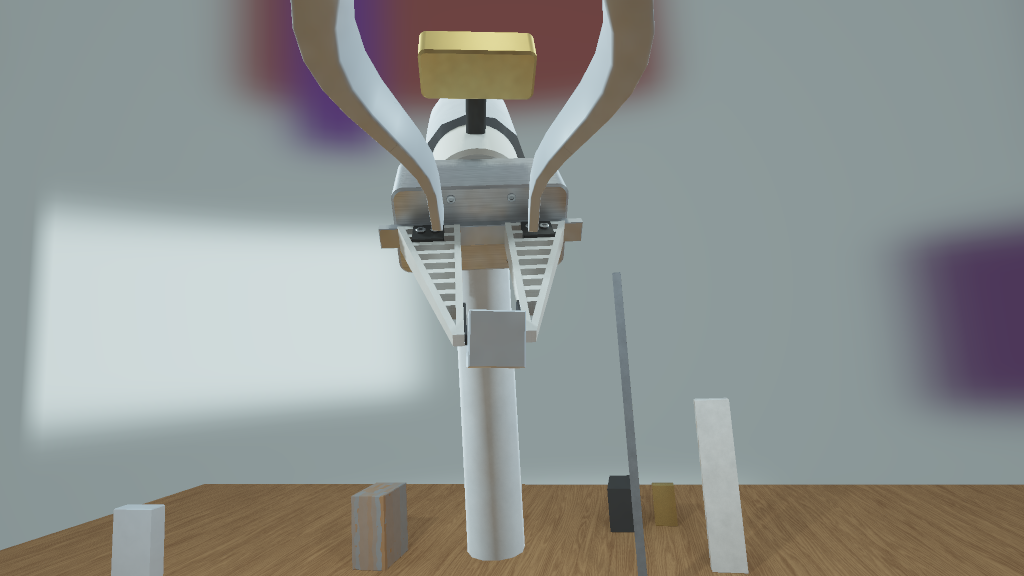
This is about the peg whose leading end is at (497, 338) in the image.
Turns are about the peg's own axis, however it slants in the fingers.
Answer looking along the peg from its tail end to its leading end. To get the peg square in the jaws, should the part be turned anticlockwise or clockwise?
Clockwise
